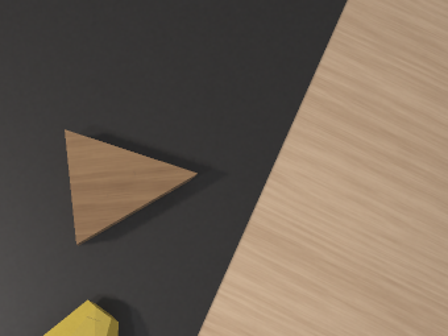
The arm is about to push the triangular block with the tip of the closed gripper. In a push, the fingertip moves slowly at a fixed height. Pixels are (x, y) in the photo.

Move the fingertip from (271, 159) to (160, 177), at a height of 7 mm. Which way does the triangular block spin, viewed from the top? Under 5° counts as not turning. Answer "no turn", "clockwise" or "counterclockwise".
no turn

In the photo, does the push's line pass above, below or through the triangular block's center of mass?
Through it

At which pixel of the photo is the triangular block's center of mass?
(112, 185)
